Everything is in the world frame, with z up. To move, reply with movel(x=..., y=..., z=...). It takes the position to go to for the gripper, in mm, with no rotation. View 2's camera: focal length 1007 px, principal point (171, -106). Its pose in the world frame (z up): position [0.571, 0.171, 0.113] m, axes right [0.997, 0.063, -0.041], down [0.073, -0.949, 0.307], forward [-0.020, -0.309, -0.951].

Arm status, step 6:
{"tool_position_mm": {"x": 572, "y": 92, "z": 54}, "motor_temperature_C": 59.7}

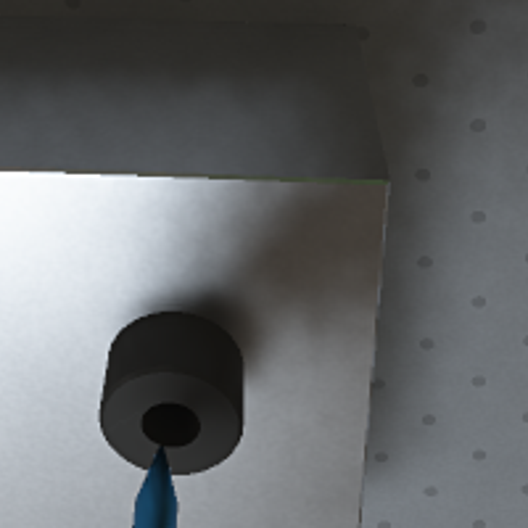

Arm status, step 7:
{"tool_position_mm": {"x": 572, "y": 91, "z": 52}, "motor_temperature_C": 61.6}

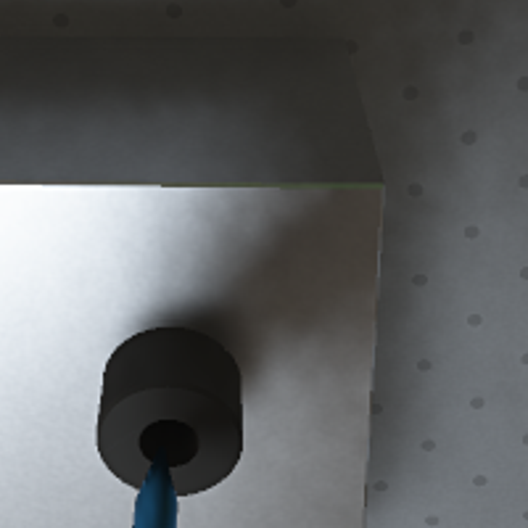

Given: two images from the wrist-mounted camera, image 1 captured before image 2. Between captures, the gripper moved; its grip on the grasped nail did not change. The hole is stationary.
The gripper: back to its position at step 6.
movel(x=572, y=92, z=54)
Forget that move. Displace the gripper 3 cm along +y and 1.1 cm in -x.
movel(x=561, y=121, z=52)
